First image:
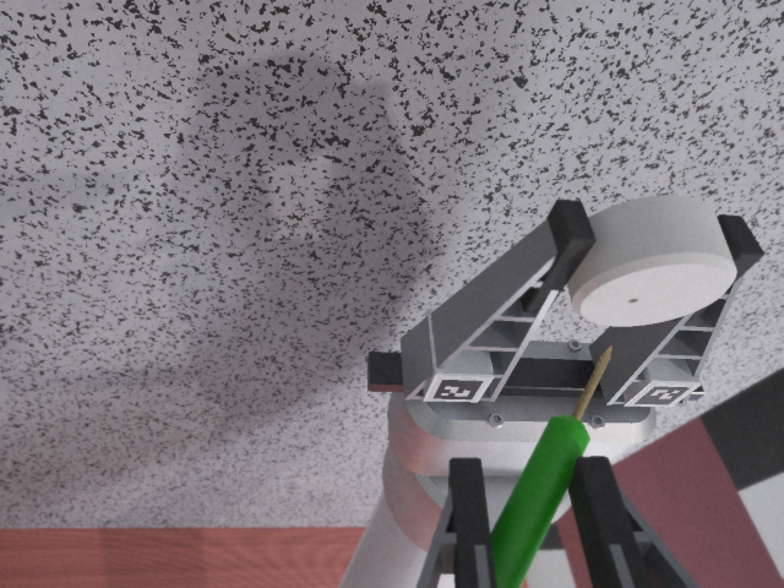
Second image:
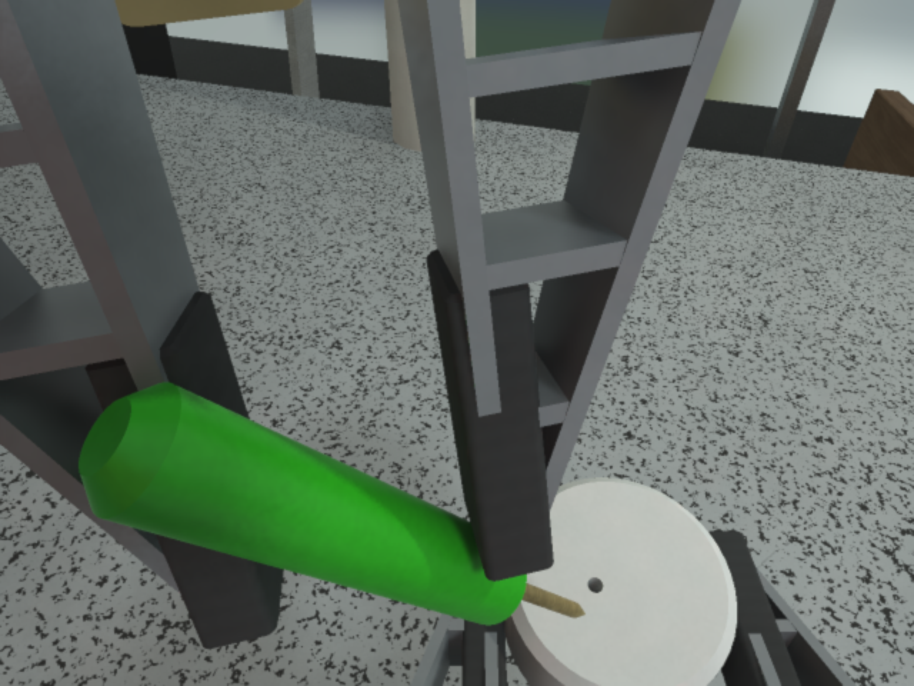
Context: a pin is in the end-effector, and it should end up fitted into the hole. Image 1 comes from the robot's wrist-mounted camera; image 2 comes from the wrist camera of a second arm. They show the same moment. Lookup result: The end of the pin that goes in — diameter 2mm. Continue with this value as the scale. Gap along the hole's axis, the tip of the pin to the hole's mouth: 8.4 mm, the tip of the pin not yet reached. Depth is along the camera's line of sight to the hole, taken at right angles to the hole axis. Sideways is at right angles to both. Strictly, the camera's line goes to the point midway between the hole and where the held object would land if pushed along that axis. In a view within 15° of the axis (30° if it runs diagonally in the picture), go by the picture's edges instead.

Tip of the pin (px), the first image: [611, 345]
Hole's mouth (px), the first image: [633, 300]
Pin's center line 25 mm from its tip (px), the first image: [565, 438]
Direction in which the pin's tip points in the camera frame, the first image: [0.55, -0.74, 0.39]
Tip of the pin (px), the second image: [584, 613]
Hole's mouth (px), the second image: [595, 585]
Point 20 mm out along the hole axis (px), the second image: [617, 525]
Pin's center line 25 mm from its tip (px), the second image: [479, 574]
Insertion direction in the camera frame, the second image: [0.01, 0.68, 0.74]
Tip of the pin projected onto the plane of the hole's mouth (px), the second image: [576, 633]
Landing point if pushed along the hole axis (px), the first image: [603, 312]

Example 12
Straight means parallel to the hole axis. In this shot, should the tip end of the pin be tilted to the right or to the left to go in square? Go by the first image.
It should be tilted to the left.

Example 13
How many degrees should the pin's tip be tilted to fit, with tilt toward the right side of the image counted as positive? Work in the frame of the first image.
-31.6°

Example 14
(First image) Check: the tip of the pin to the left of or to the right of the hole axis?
Left

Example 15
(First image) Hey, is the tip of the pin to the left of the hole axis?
Yes

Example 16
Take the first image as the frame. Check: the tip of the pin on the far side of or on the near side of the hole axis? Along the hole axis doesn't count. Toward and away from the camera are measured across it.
Far side

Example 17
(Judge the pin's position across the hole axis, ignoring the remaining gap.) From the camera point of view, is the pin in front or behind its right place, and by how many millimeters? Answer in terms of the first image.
Behind, 4 mm
